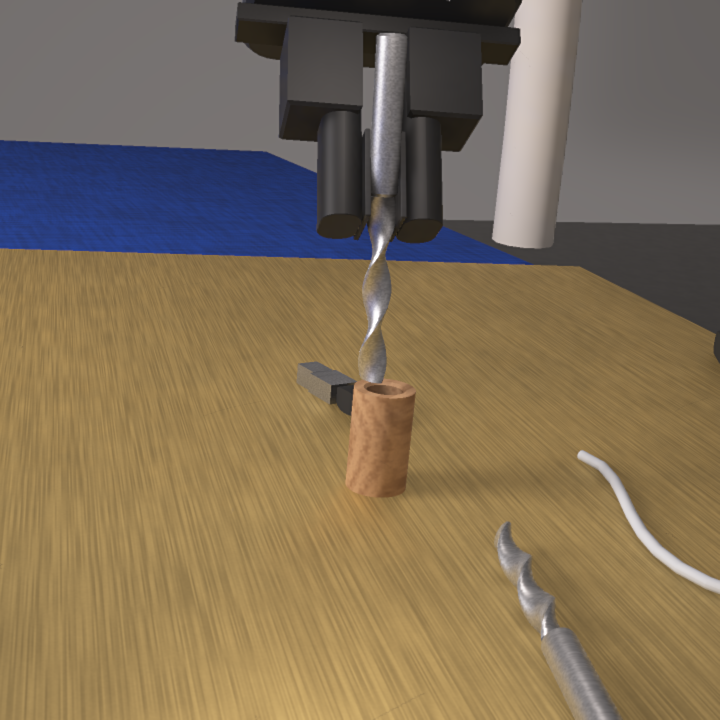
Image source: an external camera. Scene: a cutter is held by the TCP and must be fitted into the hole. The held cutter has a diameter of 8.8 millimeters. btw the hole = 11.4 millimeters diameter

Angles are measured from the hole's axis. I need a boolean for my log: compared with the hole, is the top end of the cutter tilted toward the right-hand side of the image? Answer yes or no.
no

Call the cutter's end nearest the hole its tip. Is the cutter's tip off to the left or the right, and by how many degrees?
The right, 2°

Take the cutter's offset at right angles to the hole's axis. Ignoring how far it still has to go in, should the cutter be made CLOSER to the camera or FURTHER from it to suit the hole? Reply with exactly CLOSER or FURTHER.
FURTHER

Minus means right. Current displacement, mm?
4.5 mm

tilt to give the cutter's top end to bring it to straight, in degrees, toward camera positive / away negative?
+3°
